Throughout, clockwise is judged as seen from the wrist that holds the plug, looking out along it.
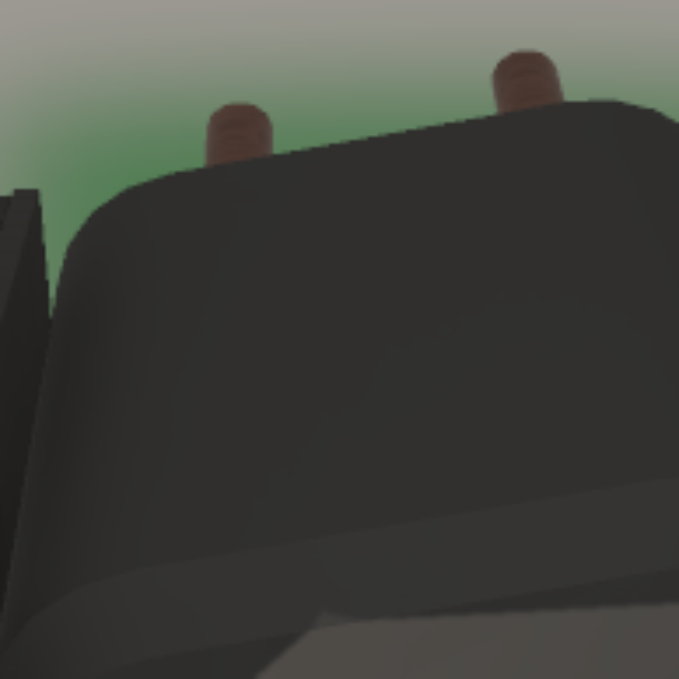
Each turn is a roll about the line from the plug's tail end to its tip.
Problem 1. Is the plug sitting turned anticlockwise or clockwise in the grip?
Anticlockwise
